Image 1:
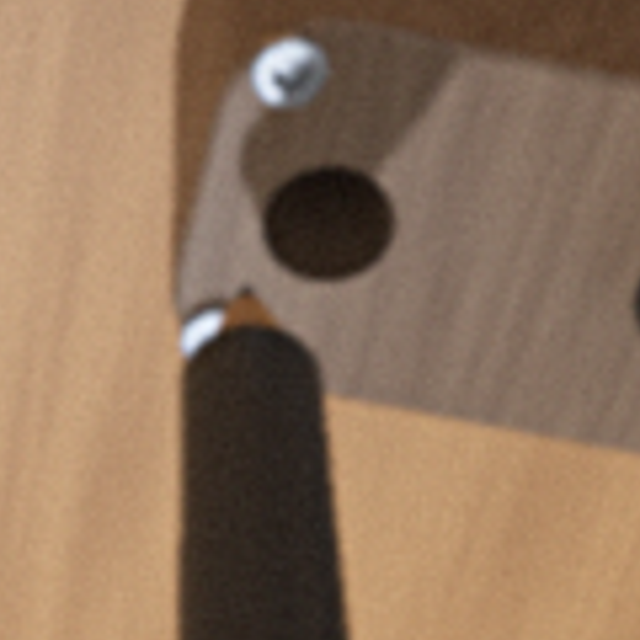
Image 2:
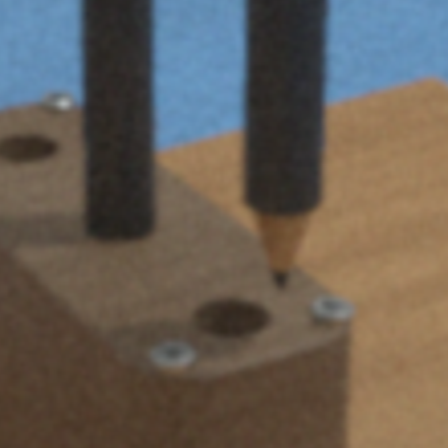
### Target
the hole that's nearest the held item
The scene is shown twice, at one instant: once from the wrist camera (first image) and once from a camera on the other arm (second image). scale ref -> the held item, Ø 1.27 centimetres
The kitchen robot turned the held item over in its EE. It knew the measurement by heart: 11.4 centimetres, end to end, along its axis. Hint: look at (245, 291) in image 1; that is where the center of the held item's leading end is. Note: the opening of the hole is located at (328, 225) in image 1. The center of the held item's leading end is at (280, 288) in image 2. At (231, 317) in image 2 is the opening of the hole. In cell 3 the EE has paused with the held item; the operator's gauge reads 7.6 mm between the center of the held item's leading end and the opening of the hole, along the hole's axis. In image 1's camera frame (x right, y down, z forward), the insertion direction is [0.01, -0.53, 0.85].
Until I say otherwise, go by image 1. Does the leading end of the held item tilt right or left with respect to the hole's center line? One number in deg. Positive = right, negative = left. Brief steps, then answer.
Leading end at (245, 291)
30 mm back along its center line: (255, 483)
If it were straight, that would be at (255, 483)
The difference has a component of 0.0 px left
At about 12.38 px/mm, that's 0.0 / 12.38 = 0.0 mm
Its back end leans asin(0.0 / 30) = 0° that way
So: 0

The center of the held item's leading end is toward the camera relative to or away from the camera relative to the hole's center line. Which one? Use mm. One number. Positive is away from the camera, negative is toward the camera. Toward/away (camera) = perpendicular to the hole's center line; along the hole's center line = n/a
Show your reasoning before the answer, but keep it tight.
Image 1: leading end at (245, 291), hole at (328, 225)
Image 2: leading end at (280, 288), hole at (231, 317)
Let g be the gap along the axis, d the offset away from image 1's camera, and s the offset to the right in image 1
s ≈ -8.4 mm
In image 1 it looks 5.1 mm out along the axis: 0.49 g + 0.87 d + 0.04 s = 5.1
In image 2 it looks 4.8 mm out along the axis: 0.87 g + 0.38 d + 0.31 s = 4.8
Solving: g = 7.7 mm, d = 1.9 mm
So: 1.9

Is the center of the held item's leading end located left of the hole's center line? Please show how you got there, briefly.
Leading end at (245, 291), hole at (328, 225)
Gap along the axis ≈ 7.6 mm
Pushed straight in, it lands at (243, 251)
Its miss has a component of 86.6 px left
Scale that way ≈ 10.34 px/mm
Offset = 86.6 / 10.34 = 8.4 mm
So: yes
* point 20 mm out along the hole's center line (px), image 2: (232, 206)
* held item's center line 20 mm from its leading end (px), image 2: (283, 174)
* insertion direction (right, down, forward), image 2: [-0.01, 0.91, 0.42]
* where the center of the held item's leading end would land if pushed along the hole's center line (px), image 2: (279, 329)
